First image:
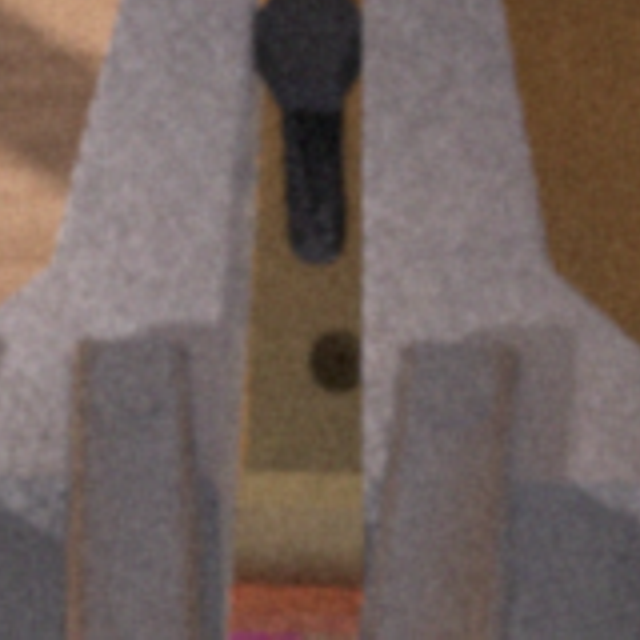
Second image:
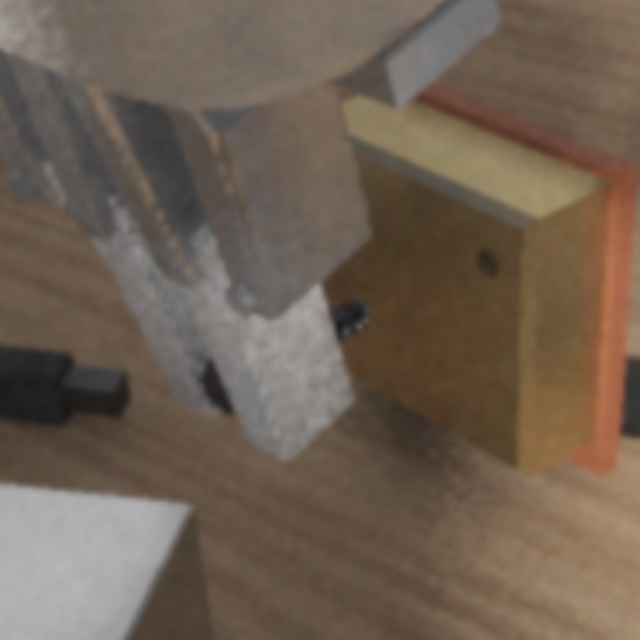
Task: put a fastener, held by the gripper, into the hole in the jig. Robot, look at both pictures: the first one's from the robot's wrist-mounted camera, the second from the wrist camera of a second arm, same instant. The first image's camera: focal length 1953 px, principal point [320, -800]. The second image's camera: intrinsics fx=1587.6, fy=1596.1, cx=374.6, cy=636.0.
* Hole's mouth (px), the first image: [338, 361]
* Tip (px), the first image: [317, 237]
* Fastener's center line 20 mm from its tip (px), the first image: [311, 100]
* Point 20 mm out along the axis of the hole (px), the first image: [344, 251]
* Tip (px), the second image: [360, 312]
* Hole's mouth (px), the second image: [487, 263]
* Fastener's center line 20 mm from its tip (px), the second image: [266, 363]
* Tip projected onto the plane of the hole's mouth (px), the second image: [497, 243]
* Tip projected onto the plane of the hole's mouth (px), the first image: [311, 414]
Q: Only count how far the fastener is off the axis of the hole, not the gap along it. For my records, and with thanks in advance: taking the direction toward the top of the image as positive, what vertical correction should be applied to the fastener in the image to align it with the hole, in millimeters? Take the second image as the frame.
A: -2 mm
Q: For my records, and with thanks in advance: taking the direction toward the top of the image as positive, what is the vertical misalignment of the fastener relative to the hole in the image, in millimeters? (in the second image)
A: +2 mm
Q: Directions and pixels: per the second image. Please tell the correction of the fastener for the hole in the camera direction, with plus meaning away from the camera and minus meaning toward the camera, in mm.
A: +5 mm
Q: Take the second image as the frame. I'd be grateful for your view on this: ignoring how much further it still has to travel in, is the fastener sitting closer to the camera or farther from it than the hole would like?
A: closer
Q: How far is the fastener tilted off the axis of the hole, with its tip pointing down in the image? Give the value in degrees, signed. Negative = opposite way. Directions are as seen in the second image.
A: -1
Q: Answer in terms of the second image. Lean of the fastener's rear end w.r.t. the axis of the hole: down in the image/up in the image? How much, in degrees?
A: 1 deg down
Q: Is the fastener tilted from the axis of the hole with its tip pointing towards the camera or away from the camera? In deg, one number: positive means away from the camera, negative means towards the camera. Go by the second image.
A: 2
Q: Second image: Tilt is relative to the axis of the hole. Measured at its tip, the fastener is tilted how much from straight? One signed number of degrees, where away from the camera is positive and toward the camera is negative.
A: +2°
